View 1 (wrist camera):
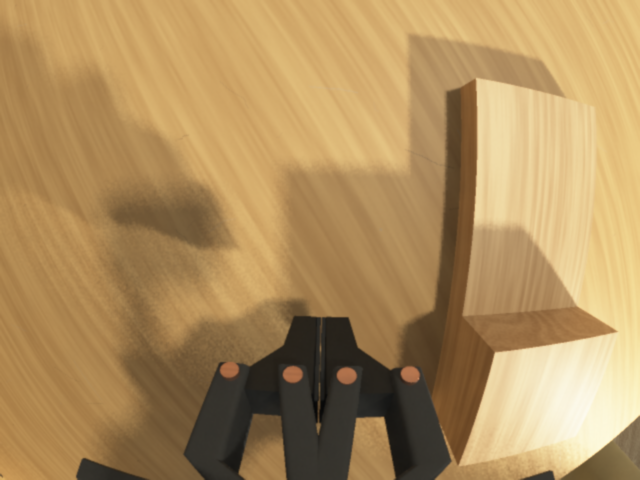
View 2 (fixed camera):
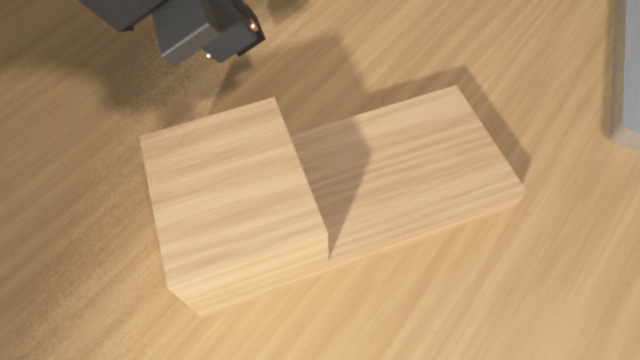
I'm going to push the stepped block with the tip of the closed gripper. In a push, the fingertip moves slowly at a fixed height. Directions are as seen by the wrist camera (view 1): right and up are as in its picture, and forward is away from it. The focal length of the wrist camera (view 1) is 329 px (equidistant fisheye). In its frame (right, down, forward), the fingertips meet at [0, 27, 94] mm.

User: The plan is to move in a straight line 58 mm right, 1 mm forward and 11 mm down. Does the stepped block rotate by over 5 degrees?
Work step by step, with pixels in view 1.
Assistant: The push goes from [320, 332] to [494, 353].
In view 1, it goes mostly right.
The center of mass is at [528, 316]. Projected to the push's height, it's at [542, 327].
The push's line passes below the center of mass.
Pushing right, below the center of mass, turns it counterclockwise.
Answer: Yes

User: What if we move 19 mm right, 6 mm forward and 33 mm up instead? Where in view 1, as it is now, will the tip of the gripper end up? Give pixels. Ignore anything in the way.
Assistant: [382, 221]

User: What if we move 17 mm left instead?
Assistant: [262, 331]

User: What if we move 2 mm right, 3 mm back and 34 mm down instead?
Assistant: [328, 433]

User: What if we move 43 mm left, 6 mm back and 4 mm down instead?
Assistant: [177, 345]

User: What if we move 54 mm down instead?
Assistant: [320, 473]

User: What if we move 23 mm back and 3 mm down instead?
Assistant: [321, 373]

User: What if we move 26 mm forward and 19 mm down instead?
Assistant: [320, 359]
